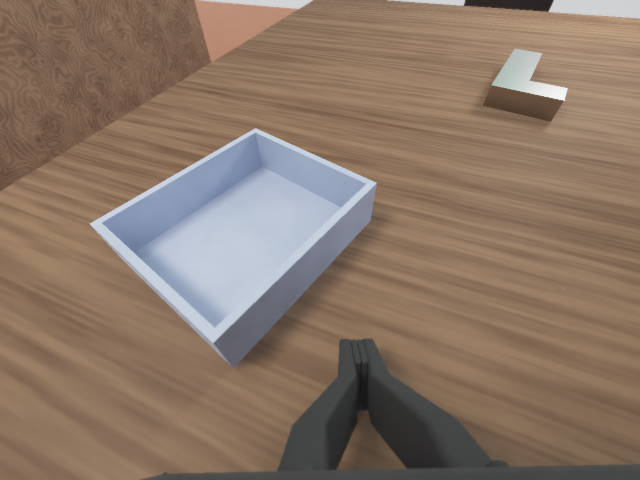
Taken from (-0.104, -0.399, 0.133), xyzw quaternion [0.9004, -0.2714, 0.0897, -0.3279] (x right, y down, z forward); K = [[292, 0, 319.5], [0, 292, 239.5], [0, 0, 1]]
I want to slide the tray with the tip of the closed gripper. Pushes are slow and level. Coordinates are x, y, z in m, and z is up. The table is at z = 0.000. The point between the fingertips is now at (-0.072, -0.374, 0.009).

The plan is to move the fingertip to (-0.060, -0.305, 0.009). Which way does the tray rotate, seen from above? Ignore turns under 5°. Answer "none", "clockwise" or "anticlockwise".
anticlockwise
